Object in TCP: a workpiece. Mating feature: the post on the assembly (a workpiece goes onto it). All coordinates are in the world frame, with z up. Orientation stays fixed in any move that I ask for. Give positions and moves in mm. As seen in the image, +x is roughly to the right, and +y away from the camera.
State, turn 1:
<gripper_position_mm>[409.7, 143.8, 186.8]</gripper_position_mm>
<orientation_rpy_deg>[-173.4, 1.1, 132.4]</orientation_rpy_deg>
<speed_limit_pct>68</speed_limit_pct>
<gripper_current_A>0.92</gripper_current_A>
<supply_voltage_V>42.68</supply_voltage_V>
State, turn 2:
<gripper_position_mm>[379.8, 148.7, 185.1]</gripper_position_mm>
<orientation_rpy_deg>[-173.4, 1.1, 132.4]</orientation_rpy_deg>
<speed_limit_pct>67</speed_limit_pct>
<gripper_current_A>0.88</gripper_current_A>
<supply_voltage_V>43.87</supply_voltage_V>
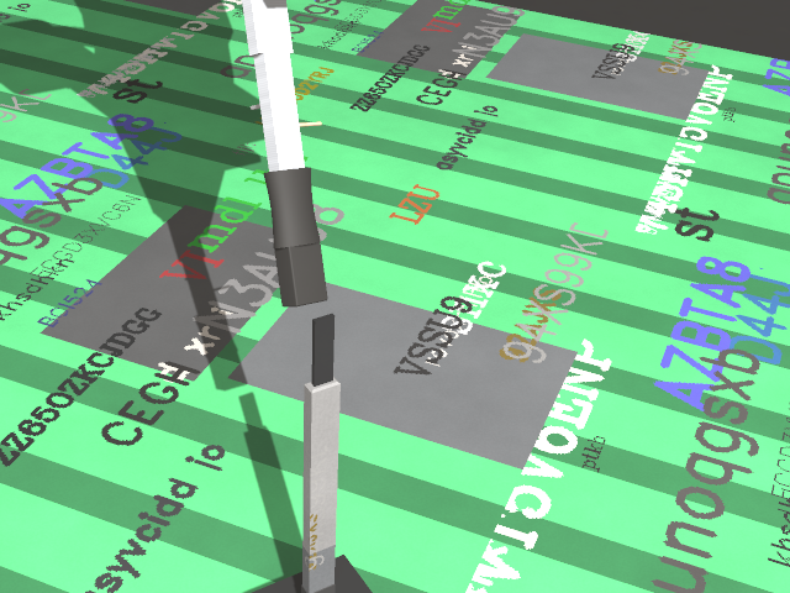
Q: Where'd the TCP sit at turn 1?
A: [409.7, 143.8, 186.8]

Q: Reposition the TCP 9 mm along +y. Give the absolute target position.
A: [379.8, 157.7, 185.1]

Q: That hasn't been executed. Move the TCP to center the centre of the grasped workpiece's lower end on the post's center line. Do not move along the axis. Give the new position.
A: [384.4, 147.3, 185.1]
